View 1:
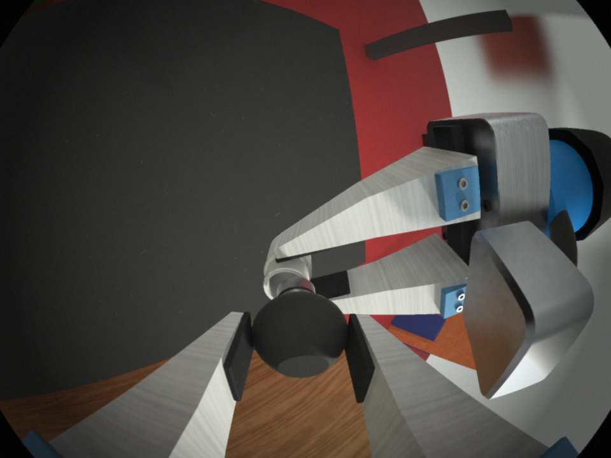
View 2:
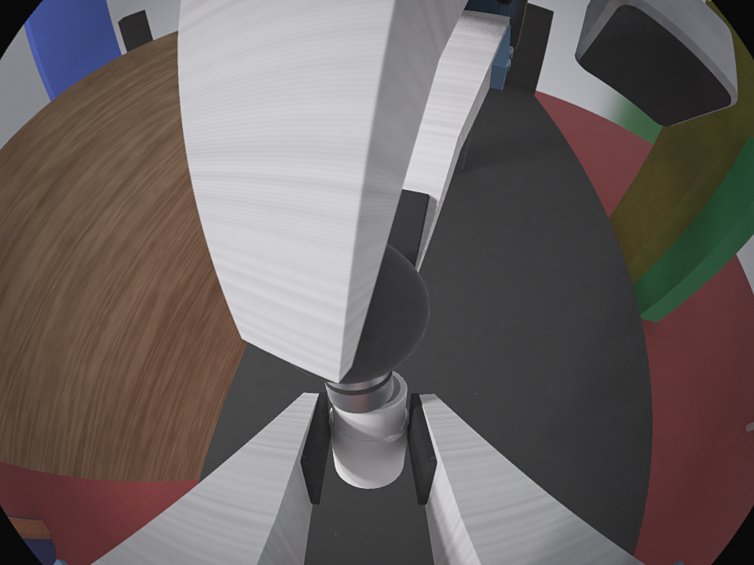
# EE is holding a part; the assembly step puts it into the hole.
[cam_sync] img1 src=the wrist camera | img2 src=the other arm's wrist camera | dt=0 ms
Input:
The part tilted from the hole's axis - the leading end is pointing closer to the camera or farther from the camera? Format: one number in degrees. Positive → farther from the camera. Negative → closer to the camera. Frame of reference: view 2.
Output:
+3
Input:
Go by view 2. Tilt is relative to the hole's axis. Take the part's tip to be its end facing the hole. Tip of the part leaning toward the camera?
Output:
No
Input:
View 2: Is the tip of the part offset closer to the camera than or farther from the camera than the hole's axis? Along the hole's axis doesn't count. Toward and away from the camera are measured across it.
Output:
Closer
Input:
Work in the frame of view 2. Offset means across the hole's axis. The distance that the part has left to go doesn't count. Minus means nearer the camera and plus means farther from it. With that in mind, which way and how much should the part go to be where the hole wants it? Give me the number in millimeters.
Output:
+4 mm
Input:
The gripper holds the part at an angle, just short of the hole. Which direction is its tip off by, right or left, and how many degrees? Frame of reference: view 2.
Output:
Right, 6 degrees
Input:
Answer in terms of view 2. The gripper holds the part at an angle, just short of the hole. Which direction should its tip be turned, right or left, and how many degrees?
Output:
Left, 6 degrees
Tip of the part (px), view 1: (295,290)
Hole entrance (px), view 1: (286,287)
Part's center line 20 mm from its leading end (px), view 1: (299,325)
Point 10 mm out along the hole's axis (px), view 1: (284,302)
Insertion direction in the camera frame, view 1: [-0.01, -0.38, 0.93]
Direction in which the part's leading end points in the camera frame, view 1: [-0.10, -0.46, 0.88]
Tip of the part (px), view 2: (361,391)
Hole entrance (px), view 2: (368,385)
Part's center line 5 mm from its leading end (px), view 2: (358,376)
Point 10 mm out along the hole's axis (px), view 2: (368,355)
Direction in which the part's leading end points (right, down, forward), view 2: [0.10, 0.94, 0.34]
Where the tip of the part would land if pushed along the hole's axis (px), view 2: (361,394)
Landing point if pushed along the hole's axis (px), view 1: (295,289)
